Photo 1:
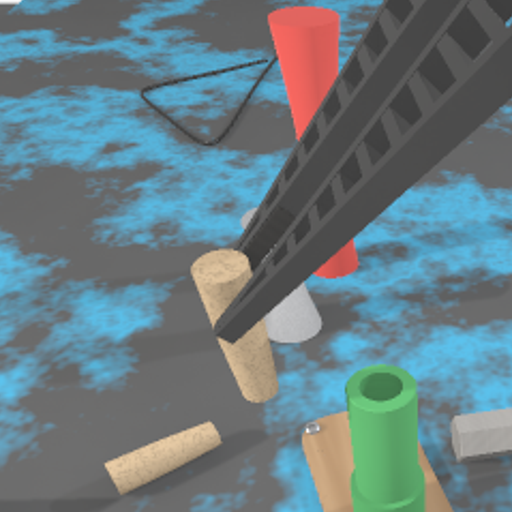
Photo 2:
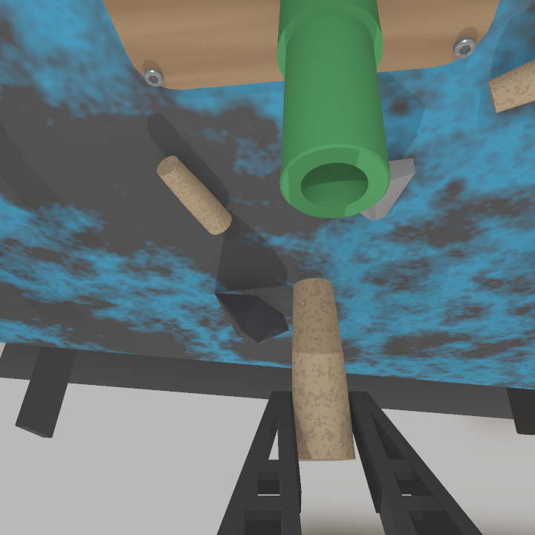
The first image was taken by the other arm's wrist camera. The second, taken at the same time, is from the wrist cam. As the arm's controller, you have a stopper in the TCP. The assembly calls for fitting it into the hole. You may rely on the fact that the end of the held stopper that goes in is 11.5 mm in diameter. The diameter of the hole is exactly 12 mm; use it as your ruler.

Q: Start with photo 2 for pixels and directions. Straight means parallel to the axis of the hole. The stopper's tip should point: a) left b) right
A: b
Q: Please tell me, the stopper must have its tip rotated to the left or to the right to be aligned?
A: To the right.
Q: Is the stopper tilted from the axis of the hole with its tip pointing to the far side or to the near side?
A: near side
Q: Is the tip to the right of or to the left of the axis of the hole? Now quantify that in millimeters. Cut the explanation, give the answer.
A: left, 5 mm
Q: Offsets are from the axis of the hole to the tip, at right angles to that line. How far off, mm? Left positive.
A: 5 mm
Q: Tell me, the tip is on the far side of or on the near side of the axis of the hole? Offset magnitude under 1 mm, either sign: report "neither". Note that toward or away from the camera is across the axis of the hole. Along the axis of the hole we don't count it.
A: far side
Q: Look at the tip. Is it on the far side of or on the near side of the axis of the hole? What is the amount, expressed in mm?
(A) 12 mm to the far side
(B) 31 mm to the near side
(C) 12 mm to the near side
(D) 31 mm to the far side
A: D
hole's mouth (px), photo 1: (381, 386)
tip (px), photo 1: (260, 389)
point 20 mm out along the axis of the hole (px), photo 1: (376, 325)
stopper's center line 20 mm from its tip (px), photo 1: (241, 329)
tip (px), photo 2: (312, 286)
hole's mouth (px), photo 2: (334, 186)
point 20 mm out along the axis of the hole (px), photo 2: (338, 285)
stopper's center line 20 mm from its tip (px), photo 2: (318, 370)
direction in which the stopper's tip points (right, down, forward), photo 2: [-0.01, -0.89, 0.46]
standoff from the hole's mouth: 4 mm
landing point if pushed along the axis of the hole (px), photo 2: (312, 272)
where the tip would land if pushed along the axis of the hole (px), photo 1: (263, 400)
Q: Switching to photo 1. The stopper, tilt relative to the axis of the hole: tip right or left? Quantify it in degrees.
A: right, 3°
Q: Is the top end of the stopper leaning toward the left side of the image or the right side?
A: Left side
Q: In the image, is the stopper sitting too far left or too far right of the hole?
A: Left
